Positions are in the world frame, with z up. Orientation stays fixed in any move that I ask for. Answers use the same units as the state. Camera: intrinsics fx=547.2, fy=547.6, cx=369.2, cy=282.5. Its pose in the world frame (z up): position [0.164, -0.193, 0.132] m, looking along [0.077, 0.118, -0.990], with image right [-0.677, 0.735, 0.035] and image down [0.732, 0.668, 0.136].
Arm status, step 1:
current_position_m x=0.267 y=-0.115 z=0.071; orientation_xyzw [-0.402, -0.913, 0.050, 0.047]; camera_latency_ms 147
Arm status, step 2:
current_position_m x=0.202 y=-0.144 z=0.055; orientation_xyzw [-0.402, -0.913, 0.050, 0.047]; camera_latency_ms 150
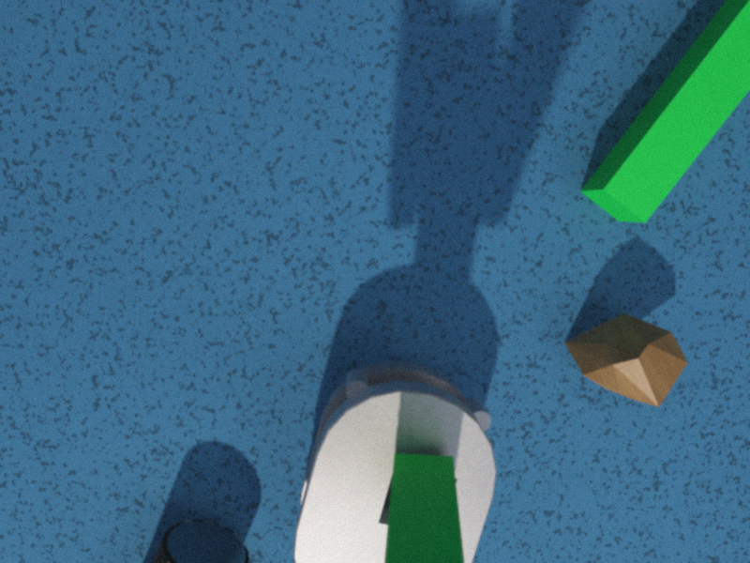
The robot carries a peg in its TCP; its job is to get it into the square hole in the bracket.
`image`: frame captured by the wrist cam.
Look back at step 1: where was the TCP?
x=0.267 y=-0.115 z=0.071
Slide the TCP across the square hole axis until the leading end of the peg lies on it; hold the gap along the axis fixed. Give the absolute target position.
x=0.206 y=-0.141 z=0.055
